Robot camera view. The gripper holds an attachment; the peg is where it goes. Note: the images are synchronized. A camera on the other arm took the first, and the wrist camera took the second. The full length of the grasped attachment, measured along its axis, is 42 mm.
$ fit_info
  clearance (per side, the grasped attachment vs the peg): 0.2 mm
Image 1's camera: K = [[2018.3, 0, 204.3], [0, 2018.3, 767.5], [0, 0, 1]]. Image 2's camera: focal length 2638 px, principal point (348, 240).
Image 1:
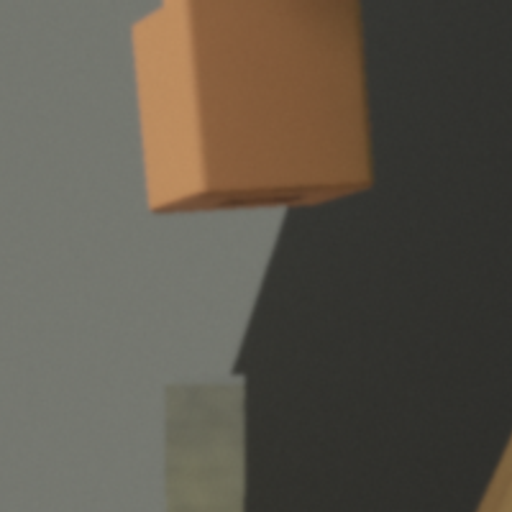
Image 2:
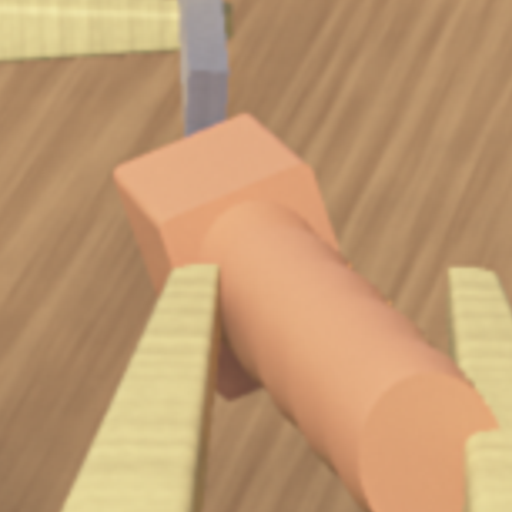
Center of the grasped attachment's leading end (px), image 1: (260, 200)
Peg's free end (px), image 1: (204, 379)
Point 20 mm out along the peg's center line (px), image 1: (204, 75)
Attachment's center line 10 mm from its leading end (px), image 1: (247, 45)
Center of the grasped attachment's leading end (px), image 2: (211, 225)
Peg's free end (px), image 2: (206, 109)
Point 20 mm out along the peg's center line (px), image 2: (213, 218)
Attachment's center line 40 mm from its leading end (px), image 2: (422, 450)
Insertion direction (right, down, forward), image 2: [-0.07, -0.38, 0.92]
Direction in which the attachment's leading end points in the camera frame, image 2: [-0.32, -0.29, 0.90]
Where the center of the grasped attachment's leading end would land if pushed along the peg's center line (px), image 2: (207, 160)
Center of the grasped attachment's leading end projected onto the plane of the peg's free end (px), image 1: (258, 378)
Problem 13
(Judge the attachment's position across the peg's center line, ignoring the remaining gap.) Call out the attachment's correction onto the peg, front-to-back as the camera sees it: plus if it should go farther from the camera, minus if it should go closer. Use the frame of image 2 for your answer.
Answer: -3.7 mm
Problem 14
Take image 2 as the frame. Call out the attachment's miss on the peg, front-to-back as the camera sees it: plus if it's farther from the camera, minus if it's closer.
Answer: +3.7 mm
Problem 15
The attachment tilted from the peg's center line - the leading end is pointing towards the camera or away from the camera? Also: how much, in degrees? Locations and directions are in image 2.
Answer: Away, 4 deg
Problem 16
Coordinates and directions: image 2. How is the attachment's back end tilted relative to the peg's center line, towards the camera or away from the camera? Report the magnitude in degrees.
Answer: Towards, 4 deg
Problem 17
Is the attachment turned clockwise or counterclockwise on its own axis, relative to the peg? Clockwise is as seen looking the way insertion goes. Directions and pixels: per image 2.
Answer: Counterclockwise
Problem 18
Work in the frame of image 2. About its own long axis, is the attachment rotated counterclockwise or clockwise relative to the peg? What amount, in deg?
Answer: Counterclockwise, 22 deg
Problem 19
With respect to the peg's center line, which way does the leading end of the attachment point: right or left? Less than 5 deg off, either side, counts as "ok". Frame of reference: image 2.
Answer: Left
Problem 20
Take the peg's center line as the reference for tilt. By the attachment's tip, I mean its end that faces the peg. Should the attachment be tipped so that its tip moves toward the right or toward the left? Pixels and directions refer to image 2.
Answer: Its tip should move toward the right.
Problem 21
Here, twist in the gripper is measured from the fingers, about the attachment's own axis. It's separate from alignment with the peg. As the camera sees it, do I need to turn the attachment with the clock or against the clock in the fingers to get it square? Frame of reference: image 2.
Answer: with
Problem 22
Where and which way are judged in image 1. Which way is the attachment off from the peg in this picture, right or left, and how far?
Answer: Right, 3.7 mm
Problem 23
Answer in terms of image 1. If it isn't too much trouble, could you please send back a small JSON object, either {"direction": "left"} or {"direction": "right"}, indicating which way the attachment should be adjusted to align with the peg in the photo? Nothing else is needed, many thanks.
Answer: {"direction": "left"}
